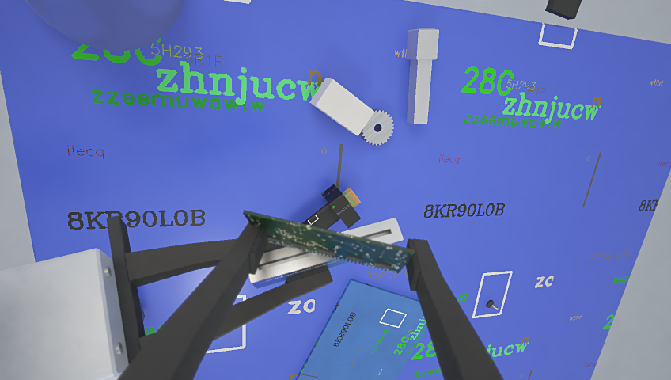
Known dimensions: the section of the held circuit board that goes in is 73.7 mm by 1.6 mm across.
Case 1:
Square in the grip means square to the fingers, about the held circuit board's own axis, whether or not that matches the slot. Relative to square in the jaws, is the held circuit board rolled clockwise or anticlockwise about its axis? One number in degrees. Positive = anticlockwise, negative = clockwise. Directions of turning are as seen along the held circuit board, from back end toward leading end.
-8
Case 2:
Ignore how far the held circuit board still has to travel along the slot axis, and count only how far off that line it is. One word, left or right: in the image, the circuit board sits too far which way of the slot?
right
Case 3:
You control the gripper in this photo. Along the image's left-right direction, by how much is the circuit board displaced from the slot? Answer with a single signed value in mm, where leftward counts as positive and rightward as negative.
-1.1 mm
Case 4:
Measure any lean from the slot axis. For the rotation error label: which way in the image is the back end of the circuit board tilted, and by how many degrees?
Left, 6°
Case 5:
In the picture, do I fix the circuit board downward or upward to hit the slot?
Fix it upward in the picture.
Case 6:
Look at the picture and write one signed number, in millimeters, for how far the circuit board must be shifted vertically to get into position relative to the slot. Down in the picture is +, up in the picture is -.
-4.7 mm
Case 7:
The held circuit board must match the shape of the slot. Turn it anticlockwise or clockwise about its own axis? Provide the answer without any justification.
anticlockwise
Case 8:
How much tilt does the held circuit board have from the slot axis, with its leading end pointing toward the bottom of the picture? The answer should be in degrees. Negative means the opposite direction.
0
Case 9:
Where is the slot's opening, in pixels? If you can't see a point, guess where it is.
[327, 248]
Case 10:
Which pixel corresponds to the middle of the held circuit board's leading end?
[329, 255]
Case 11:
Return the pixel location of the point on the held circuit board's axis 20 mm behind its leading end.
[328, 246]
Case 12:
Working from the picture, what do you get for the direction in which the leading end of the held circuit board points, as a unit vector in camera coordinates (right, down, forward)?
[0.00, 0.38, 0.93]
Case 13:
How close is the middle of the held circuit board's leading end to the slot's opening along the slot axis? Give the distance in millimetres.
Unclear from nearly end-on: about 0 to 7 mm. A look from the side would settle it.
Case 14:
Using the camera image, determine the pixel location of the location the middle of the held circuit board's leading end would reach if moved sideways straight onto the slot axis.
[327, 246]
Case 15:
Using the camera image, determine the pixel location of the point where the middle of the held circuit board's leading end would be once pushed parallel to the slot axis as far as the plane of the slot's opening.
[329, 257]
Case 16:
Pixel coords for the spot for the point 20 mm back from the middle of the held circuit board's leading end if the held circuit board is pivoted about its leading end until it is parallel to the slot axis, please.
[333, 246]
